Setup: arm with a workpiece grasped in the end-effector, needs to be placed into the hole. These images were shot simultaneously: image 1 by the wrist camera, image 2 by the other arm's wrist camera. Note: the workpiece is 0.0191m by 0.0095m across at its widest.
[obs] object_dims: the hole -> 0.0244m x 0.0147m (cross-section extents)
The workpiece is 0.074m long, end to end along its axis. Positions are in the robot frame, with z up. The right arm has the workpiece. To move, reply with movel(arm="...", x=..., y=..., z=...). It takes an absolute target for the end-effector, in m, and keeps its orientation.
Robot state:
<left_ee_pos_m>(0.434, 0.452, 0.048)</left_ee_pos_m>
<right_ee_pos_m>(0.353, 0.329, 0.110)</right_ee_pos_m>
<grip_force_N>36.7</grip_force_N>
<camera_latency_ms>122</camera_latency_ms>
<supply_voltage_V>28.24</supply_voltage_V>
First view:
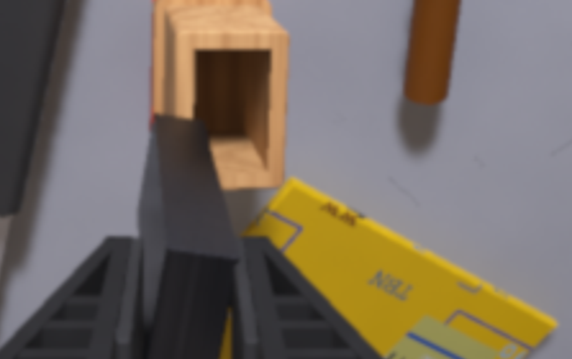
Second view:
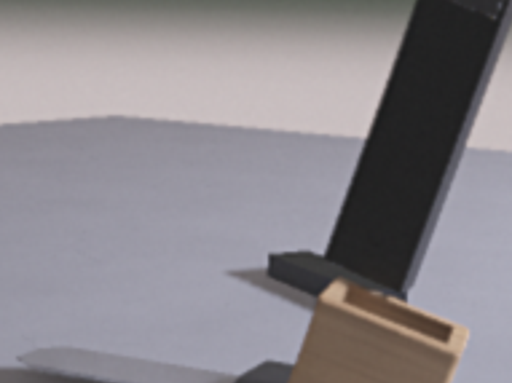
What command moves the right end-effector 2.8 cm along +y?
movel(arm="right", x=0.353, y=0.357, z=0.110)
